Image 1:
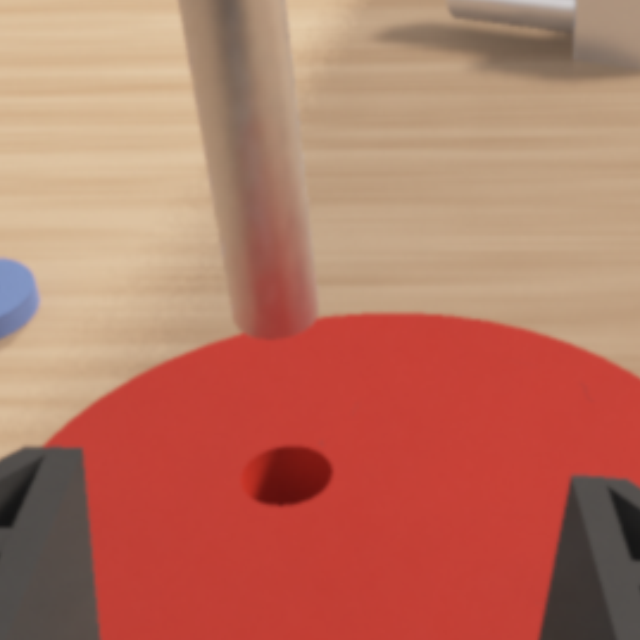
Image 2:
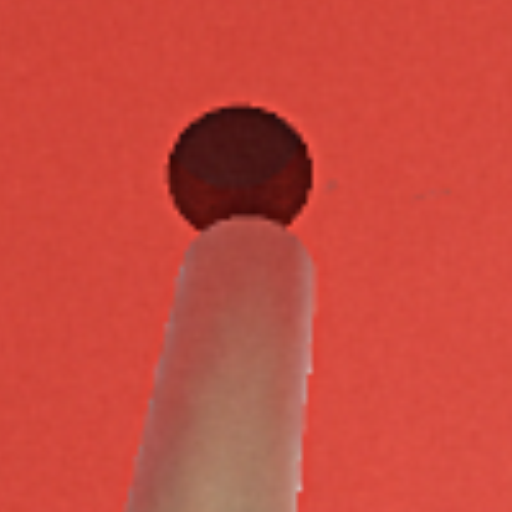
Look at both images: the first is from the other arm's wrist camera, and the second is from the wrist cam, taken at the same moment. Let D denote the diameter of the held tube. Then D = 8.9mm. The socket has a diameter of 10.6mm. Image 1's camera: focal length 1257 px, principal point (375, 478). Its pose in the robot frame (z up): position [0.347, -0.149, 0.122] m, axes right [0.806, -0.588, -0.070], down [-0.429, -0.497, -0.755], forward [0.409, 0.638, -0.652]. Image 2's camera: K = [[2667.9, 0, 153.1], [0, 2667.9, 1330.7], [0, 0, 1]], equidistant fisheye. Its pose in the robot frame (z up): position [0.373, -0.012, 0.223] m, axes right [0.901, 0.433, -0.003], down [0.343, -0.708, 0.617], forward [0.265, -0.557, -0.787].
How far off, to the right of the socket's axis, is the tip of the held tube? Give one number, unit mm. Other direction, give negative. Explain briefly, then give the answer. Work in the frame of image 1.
Tip at (275, 311), socket at (286, 475)
Gap along the axis ≈ 22.8 mm
Pushed straight in, it lands at (300, 479)
Its miss has a component of 12.8 px to the right
Scale that way ≈ 8.78 px/mm
Offset = 12.8 / 8.78 = 1.5 mm
Answer: 1.5
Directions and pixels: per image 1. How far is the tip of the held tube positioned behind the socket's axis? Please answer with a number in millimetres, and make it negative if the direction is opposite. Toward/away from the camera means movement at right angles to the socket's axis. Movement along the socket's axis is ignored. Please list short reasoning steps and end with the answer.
Image 1: tip at (275, 311), socket at (286, 475)
Image 2: tip at (247, 280), socket at (240, 174)
Let g be the gap along the axis, d the offset away from image 1's camera, and s the offset to the right in image 1
s ≈ 1.5 mm
In image 1 it looks 16.7 mm out along the axis: 0.77 g + 0.64 d = 16.7
In image 2 it looks -0.3 mm across the axis (right is positive): 0.87 d + 0.49 s = -0.3
Solving: g = 22.7 mm, d = -1.2 mm
Answer: -1.2
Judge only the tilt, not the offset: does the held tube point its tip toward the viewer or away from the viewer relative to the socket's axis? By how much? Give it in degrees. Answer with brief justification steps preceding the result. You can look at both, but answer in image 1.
If it were straight, the held tube would be seen about 57° from end-on
It's seen about 52° from end-on
Its rear end leans 57 - 52 = 5° toward the viewer, so its tip points away from the viewer
Answer: 5° away
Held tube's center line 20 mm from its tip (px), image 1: (251, 138)
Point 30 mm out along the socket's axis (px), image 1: (251, 245)
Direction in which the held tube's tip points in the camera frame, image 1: [0.05, 0.69, 0.72]
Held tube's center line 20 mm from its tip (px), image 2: (230, 389)
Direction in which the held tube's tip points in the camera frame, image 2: [0.08, -0.66, 0.75]
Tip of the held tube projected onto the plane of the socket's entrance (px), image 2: (238, 199)
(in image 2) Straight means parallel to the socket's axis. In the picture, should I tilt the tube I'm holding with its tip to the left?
Yes
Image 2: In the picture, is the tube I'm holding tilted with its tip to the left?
No
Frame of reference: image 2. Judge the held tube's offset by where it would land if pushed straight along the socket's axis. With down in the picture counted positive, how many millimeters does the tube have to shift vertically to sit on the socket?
-1.9 mm
